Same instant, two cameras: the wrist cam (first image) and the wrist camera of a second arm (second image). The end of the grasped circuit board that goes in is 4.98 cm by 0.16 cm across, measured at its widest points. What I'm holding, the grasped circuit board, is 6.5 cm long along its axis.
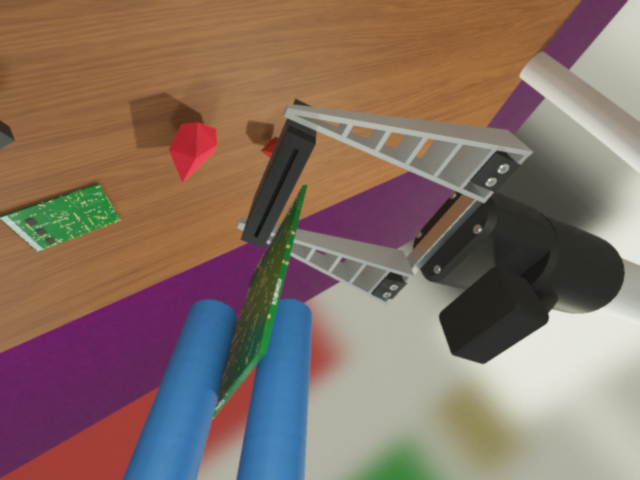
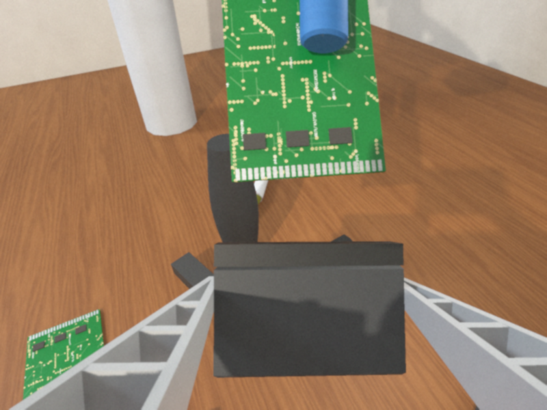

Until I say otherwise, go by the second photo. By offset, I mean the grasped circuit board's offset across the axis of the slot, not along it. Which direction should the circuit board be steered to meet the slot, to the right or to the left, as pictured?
It should be steered to the left.

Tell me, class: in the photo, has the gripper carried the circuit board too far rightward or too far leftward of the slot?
It has carried it too far rightward.

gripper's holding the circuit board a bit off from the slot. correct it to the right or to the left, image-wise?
to the left

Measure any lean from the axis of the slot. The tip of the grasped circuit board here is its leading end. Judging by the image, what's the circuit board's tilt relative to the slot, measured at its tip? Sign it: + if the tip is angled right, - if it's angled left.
4.0°

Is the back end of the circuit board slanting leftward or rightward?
It slants leftward.

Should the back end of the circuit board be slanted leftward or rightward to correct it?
It should be slanted rightward.

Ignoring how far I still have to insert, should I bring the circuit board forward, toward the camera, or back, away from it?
I should bring it back.

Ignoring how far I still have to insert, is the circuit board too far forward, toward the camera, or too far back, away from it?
It's too far forward.

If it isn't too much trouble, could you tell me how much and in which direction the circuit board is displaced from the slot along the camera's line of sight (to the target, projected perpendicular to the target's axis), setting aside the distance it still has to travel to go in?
5 mm toward the camera

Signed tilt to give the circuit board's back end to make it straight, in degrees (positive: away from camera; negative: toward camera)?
-3.1°
